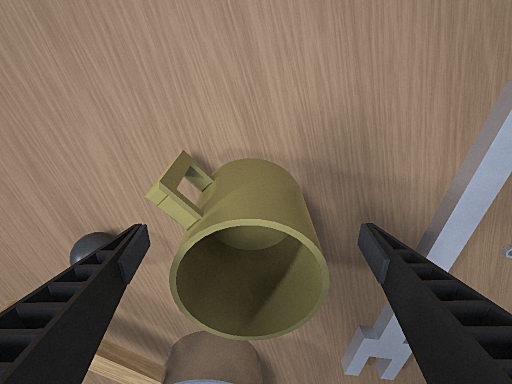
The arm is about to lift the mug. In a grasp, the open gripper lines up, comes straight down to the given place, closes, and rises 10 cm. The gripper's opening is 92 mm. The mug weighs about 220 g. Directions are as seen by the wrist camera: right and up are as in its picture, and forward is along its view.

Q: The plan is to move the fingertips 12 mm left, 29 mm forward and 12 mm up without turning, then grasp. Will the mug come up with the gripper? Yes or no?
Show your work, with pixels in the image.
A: Open fingertips: (146, 204) and (316, 203)
Their height above the table: 62 mm
Way in: clear.
The fingers overlap it by 23 mm from their tips.
Width at the pads: 59 mm
Once gripped, the pads press on it head-on.
Weight: about 220 g
Center of mass: (244, 228), 33 mm horizontally from the middle of where it's gripped
The pads can hold that.
Answer: Yes
